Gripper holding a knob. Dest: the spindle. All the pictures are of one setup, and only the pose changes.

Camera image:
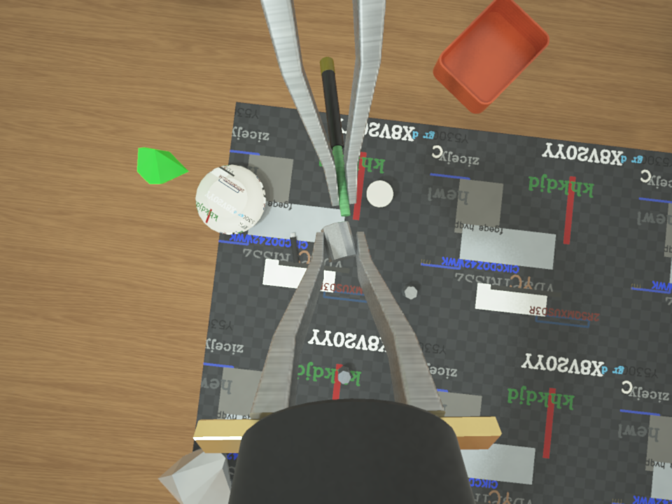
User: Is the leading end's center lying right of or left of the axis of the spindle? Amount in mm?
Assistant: 7.0 mm left
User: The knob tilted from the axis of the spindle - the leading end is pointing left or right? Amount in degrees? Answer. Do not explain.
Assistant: 8 degrees left
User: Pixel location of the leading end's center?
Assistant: (335, 226)
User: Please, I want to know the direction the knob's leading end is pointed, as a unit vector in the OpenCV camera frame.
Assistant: [-0.26, -0.96, 0.13]

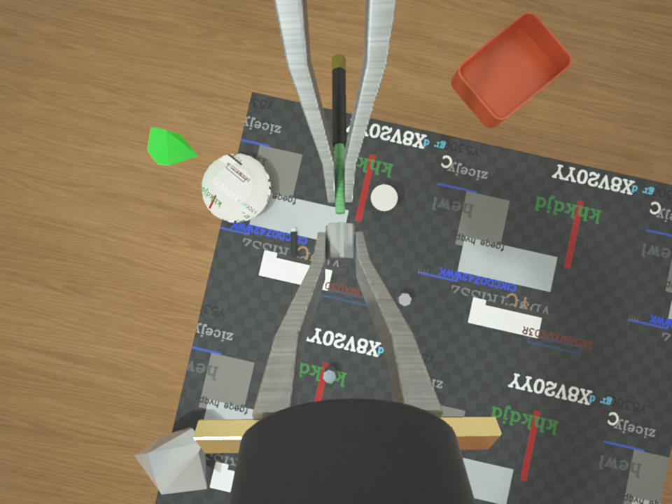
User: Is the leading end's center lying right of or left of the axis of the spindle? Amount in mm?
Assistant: 0.0 mm
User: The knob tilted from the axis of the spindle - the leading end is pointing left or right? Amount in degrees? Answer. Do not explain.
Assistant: 0 degrees
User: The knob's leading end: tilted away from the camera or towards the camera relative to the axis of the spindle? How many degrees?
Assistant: 0 degrees
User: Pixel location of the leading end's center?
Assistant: (340, 225)
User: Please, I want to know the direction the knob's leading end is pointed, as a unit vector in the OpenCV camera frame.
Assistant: [-0.01, -0.99, 0.13]

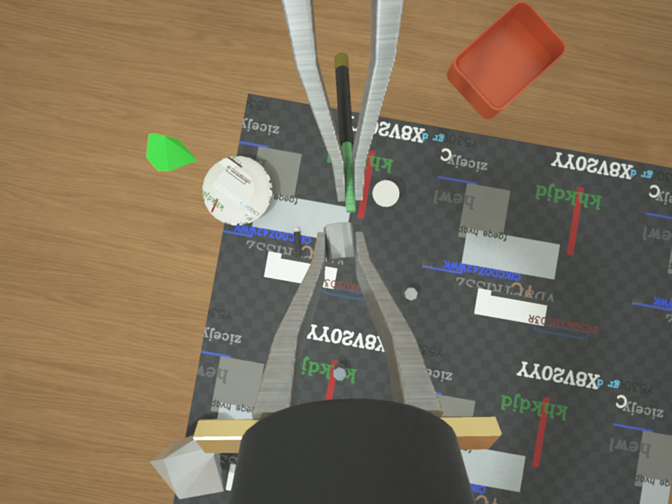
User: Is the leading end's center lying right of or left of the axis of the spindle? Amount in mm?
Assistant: 8.2 mm left
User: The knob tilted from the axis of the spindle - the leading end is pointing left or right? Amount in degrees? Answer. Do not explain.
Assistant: 4 degrees left
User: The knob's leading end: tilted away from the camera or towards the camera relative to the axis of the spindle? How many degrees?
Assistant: 0 degrees
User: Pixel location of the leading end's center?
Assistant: (337, 225)
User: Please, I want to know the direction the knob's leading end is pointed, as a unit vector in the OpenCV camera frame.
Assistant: [-0.12, -0.99, 0.12]

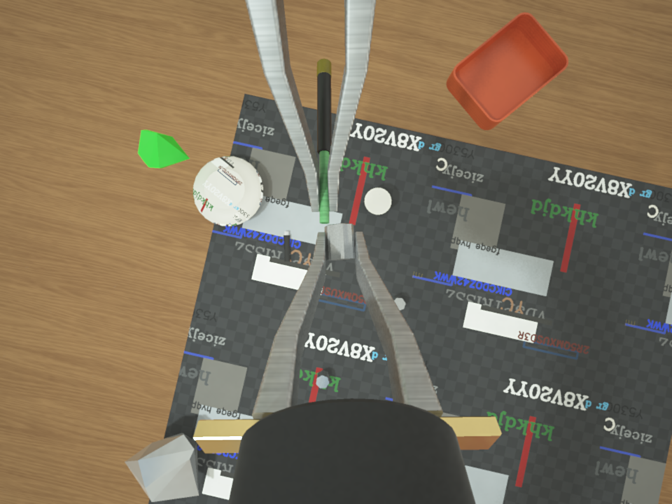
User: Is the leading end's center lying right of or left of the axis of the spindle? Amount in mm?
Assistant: 8.6 mm right
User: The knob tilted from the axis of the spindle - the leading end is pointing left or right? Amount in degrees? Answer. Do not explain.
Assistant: 3 degrees left
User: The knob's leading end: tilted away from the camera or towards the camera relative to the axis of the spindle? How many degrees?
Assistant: 4 degrees towards
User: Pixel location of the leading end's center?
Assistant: (339, 225)
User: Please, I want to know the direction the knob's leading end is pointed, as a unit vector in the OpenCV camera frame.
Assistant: [-0.06, -1.00, 0.06]

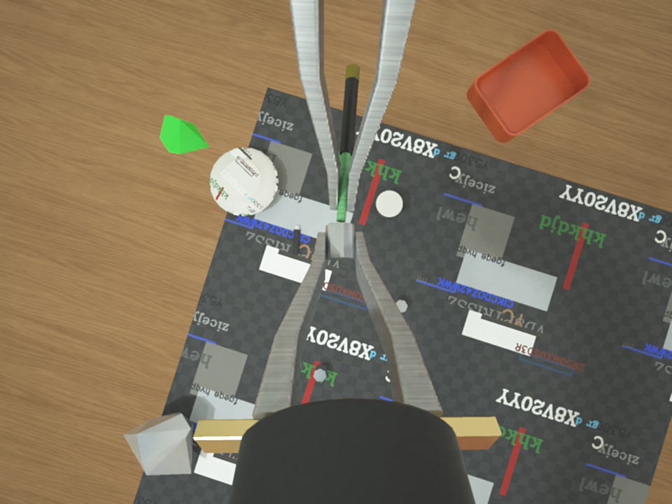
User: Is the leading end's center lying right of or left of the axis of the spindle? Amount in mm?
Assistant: 0.2 mm left
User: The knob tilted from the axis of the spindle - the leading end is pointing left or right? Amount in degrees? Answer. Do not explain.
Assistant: 5 degrees left
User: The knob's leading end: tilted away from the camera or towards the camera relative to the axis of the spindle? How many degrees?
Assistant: 0 degrees
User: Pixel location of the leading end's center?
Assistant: (340, 225)
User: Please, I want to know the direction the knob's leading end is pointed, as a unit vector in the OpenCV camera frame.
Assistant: [-0.01, -0.99, 0.13]
